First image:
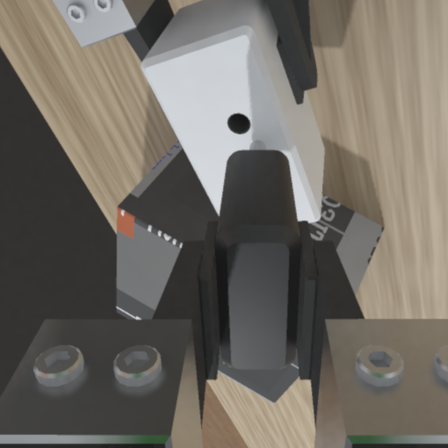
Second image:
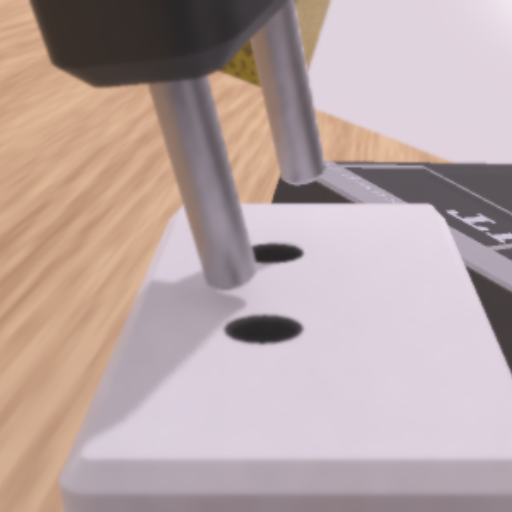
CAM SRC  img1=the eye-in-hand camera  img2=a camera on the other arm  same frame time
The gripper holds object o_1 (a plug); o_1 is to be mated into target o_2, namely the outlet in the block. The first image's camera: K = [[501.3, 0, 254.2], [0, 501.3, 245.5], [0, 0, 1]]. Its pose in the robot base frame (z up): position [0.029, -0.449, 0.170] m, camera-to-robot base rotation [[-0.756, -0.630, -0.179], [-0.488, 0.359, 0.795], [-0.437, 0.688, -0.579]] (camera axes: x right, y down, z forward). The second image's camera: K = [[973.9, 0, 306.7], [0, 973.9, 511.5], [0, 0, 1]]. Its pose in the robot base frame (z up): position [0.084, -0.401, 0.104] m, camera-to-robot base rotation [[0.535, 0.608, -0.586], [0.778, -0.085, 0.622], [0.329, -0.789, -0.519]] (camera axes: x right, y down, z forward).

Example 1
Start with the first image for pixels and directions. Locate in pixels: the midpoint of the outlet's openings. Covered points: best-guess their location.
(251, 154)

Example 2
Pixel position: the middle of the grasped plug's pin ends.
(257, 180)

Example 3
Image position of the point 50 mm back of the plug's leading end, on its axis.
(258, 287)

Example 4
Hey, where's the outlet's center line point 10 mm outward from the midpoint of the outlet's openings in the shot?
(246, 175)

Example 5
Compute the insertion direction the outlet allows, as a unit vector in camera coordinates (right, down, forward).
[0.13, -0.68, 0.72]

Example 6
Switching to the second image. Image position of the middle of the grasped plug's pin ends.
(271, 224)

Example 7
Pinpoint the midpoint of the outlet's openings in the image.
(267, 287)

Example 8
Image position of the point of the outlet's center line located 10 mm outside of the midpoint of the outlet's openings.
(265, 166)

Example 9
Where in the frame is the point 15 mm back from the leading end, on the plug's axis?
(229, 50)

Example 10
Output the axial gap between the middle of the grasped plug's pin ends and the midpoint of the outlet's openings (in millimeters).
4 mm

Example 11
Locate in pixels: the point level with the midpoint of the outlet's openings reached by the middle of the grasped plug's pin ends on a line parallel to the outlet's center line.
(271, 263)

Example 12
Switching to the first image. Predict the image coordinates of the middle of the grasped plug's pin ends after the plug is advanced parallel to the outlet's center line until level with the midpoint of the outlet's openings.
(259, 173)

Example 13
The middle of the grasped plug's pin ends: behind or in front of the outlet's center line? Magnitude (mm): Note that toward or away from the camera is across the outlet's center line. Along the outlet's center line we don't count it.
behind, 6 mm

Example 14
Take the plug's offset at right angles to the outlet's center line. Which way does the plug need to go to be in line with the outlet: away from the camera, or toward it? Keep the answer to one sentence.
It needs to go toward the camera.

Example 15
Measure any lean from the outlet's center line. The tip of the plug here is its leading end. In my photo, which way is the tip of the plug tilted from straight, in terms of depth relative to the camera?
Away from the camera

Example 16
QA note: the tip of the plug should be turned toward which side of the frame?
Right

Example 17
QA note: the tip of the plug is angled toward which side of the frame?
Left

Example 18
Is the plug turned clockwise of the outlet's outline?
Yes.

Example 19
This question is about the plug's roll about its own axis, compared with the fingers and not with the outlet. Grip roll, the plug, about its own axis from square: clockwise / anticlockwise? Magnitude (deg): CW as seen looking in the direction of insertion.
0 degrees
